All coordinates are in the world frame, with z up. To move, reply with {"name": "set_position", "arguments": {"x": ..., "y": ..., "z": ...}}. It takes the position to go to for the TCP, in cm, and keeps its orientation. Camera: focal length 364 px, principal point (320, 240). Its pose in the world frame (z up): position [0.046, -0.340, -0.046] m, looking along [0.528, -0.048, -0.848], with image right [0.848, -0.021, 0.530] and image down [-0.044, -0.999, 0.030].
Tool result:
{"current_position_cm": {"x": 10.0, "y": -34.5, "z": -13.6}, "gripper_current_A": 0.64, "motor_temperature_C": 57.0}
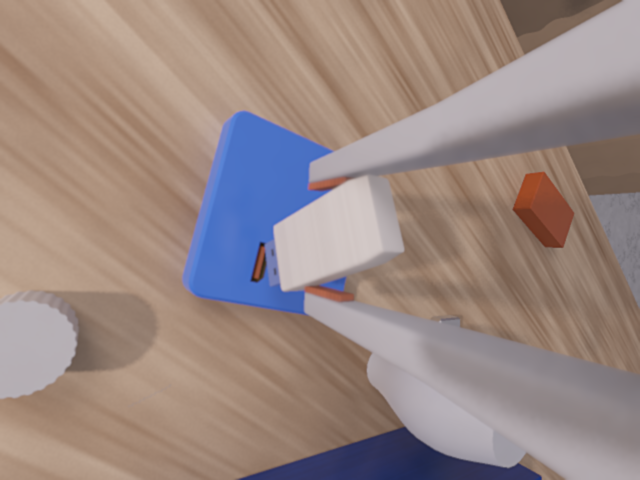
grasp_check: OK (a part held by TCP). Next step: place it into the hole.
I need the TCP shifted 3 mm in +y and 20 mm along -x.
{"name": "set_position", "arguments": {"x": 8.0, "y": -34.2, "z": -13.6}}
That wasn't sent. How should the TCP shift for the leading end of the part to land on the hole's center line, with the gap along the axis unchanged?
{"name": "set_position", "arguments": {"x": 10.0, "y": -34.5, "z": -13.6}}
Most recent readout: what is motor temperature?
57.0 C
